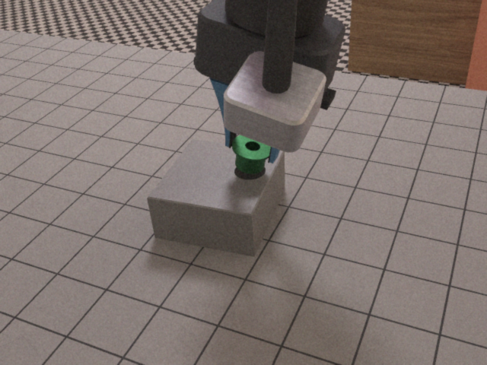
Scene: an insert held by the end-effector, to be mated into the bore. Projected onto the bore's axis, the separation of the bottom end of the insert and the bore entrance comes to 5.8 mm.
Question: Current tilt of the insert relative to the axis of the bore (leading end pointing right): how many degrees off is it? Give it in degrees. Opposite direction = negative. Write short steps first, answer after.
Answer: Leading end at (249,164)
10 mm back along its center line: (251,153)
If it were straight, that would be at (249,152)
The difference has a component of 2.5 px right
At about 1.44 px/mm, that's 2.5 / 1.44 = 1.7 mm
Its tail end leans asin(1.7 / 10) = 10° that way, so its leading end points left
Final answer: -10
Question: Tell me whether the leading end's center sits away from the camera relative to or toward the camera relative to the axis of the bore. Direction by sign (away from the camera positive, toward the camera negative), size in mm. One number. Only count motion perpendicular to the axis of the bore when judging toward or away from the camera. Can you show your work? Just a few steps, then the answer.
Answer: Leading end at (249,164), bore at (249,170)
Gap along the axis ≈ 5.8 mm
Pushed straight in, it lands at (250,170)
Its miss has a component of 0.1 px toward the camera
Scale that way ≈ 0.8 px/mm
Offset = 0.1 / 0.8 = 0.1 mm
Final answer: -0.1
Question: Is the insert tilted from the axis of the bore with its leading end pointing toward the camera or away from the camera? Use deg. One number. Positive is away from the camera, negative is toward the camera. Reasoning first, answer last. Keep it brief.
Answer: If it were straight, the insert would be seen about 56° from end-on
It's seen about 50° from end-on
Its tail end leans 56 - 50 = 6° toward the camera, so its leading end points away from the camera
Final answer: +6
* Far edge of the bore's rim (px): (249,162)
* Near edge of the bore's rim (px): (250,179)
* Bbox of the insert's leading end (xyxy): [235, 154, 264, 173]
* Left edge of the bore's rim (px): (234,171)
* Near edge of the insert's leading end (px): (250,173)
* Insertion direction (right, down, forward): [0.06, 0.81, 0.58]
